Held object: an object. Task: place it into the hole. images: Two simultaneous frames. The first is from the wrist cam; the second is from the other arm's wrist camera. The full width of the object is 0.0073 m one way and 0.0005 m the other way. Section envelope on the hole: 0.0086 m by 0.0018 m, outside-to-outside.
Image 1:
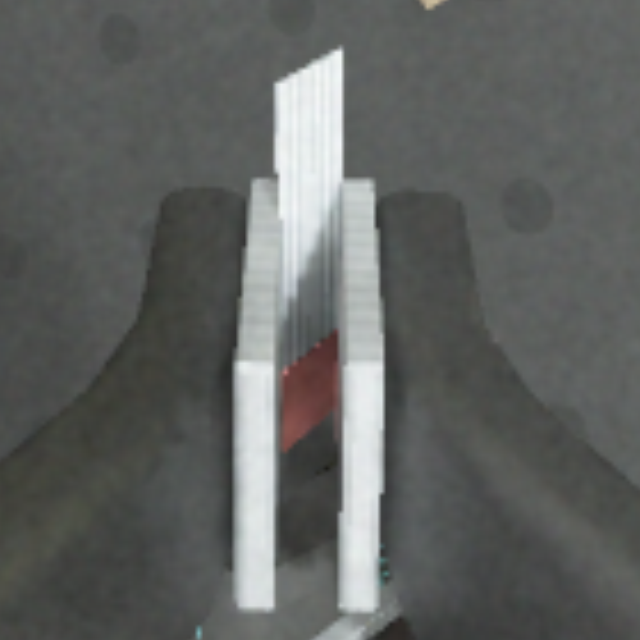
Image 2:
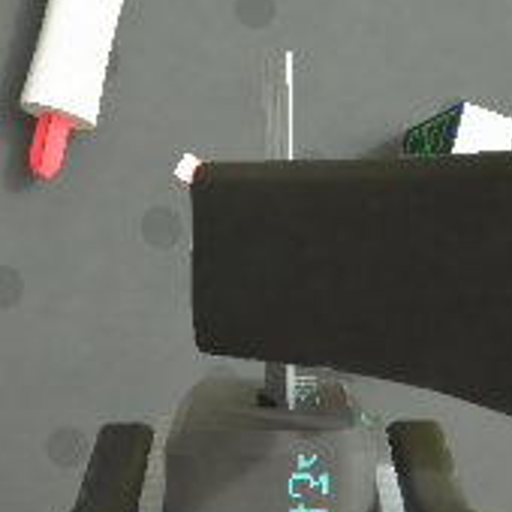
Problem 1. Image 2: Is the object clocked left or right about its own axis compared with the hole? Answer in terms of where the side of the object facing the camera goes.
right
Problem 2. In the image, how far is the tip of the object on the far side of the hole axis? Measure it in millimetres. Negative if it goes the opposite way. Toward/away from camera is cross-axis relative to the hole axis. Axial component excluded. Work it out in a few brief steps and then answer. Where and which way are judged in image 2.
Image 2: tip at (278, 401), hole at (267, 398)
Image 1: tip at (309, 475), hole at (326, 458)
Let g be the gap along the axis, d the offset away from image 2's camera, and s the offset to the right in image 2
s ≈ 1.0 mm
In image 2 it looks -0.3 mm out along the axis: 0.98 g + 0.2 d = -0.3
In image 1 it looks -1.1 mm across the axis (right is positive): 0.73 d + 0.68 s = -1.1
Solving: g = 0.2 mm, d = -2.4 mm
Answer: -2.4
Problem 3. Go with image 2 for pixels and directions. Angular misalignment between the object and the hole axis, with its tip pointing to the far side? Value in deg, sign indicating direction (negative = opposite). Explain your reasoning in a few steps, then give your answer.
If it were straight, the object would be seen about 78° from end-on
It's seen about 78° from end-on
Its rear end leans 78 - 78 = 0°
Answer: 0
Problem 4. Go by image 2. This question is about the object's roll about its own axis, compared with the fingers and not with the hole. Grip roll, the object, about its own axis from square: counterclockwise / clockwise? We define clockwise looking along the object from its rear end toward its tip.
clockwise
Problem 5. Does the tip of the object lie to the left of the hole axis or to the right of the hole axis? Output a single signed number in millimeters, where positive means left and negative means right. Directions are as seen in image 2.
-1.0
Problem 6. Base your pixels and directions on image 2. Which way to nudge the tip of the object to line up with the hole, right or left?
left
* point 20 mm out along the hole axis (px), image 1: (328, 194)
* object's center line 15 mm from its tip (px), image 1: (310, 279)
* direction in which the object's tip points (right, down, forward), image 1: [0.01, 0.88, 0.47]
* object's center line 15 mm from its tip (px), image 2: (277, 232)
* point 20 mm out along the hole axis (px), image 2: (265, 174)
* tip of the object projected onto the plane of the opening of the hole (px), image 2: (278, 403)
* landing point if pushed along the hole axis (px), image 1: (309, 477)
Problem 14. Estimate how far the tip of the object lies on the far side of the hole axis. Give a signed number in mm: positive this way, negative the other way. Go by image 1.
-2.4
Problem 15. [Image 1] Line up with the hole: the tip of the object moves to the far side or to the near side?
far side
